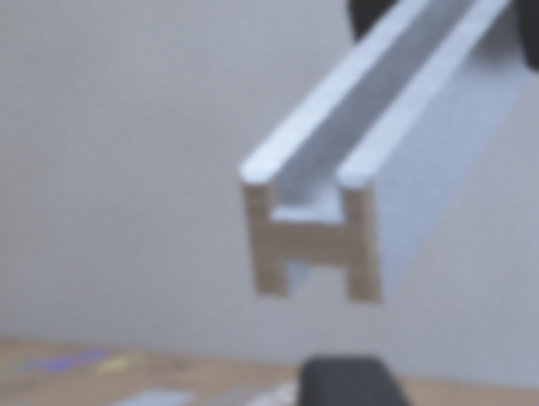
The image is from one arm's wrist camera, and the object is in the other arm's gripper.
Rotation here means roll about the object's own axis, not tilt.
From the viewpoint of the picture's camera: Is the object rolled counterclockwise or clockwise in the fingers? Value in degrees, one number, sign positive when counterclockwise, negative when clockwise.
-7.0
